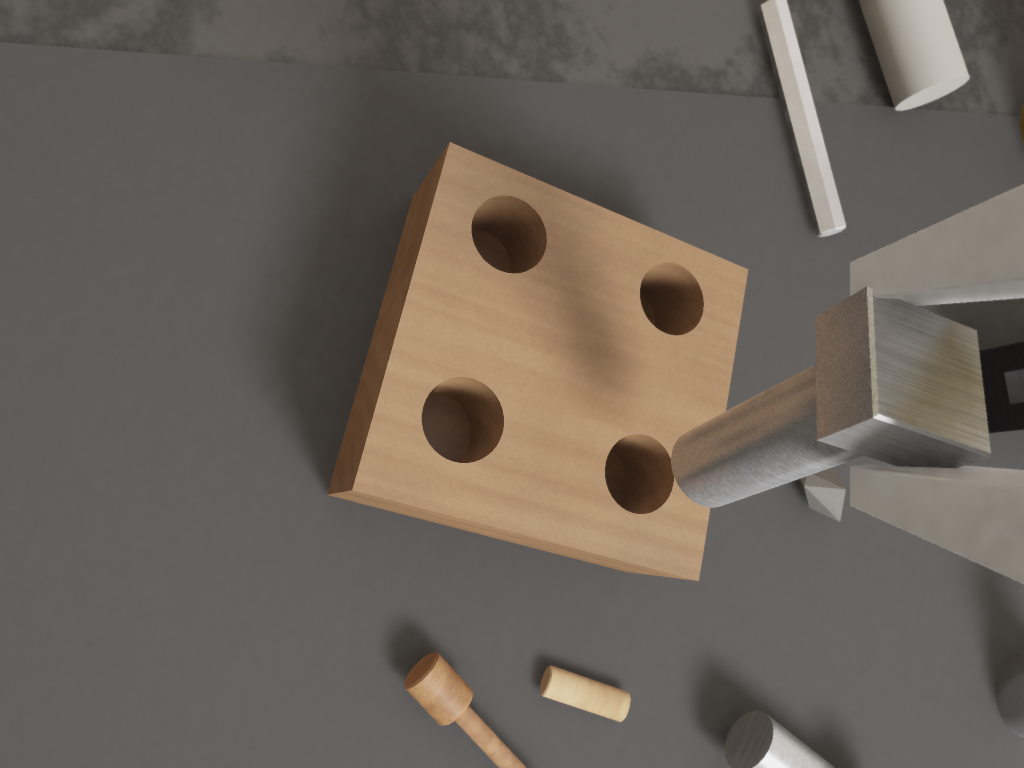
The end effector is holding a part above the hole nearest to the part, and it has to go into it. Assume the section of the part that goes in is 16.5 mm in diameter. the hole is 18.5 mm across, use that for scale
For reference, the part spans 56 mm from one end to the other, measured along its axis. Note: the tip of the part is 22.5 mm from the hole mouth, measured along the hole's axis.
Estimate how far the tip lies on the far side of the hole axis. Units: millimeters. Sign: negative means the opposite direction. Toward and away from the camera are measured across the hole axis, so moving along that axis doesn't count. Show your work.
Tip at [705, 467], hole at [640, 473]
Gap along the axis ≈ 22.5 mm
Pushed straight in, it lands at [647, 473]
Its miss has a component of 7.3 px farther from the camera
Scale that way ≈ 3.72 px/mm
Offset = 7.3 / 3.72 = 2.0 mm
So: +2.0
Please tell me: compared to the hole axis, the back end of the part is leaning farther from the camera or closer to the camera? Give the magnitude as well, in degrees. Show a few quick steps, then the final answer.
If it were straight, the part would be seen about 36° from end-on
It's seen about 38° from end-on
Its back end leans 38 - 36 = 2° farther from the camera, so its tip points closer to the camera
So: 2° farther
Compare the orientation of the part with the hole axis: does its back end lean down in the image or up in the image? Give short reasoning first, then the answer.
Tip at [705, 467]
50 mm back along its center line: [899, 383]
If it were straight, that would be at [911, 447]
The difference has a component of 65.4 px up in the image
At about 6.8 px/mm, that's 65.4 / 6.8 = 9.6 mm
Its back end leans asin(9.6 / 50) = 11° that way, so its tip points down in the image
So: up
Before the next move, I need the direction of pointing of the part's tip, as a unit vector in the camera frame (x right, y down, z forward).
[-0.36, 0.35, 0.87]
